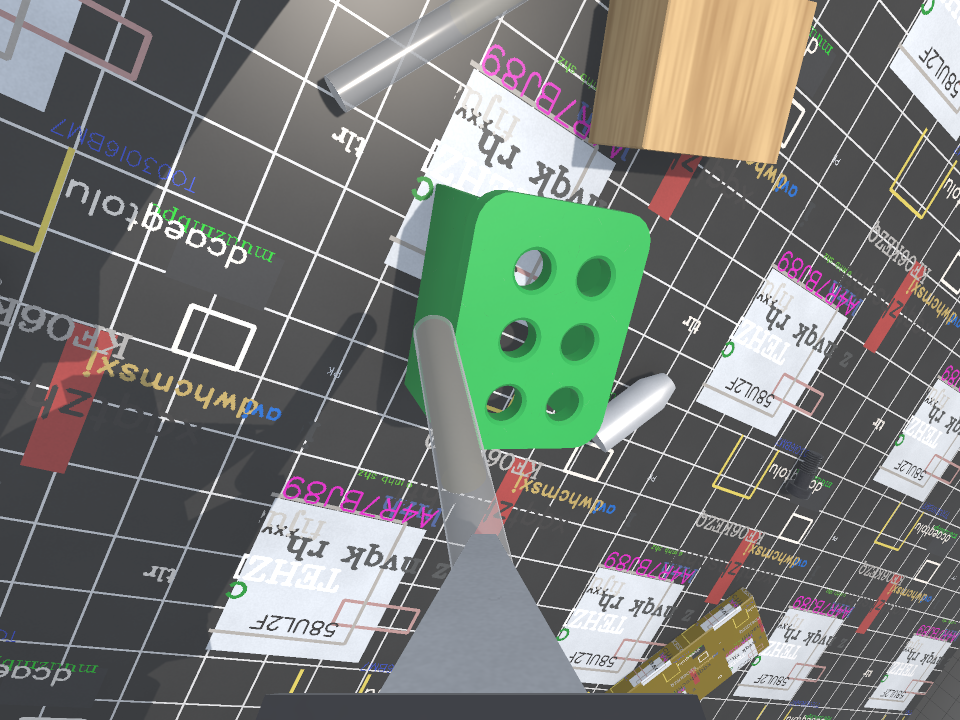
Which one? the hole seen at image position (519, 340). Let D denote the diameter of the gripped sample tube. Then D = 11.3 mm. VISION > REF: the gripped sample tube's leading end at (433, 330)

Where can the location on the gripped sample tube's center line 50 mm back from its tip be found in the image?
(459, 458)
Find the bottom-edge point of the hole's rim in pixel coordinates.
(519, 358)
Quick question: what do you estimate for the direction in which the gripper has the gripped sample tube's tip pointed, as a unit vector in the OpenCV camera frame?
[-0.18, -0.59, 0.78]
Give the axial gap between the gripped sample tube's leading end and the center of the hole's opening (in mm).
3.1 mm
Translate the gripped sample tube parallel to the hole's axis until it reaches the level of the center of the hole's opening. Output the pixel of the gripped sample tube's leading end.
(429, 326)
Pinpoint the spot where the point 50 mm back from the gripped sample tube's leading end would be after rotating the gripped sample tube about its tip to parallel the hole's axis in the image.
(504, 403)
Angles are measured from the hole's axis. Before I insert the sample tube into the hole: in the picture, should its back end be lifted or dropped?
Lifted
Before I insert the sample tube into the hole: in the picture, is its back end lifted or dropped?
Dropped
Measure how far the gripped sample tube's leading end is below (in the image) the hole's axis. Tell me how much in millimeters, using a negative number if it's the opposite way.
-8.2
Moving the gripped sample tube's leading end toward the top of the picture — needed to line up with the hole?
No
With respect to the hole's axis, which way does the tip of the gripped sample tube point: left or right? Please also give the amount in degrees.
Right, 11°
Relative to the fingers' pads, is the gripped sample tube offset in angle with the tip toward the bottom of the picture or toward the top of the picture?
Up
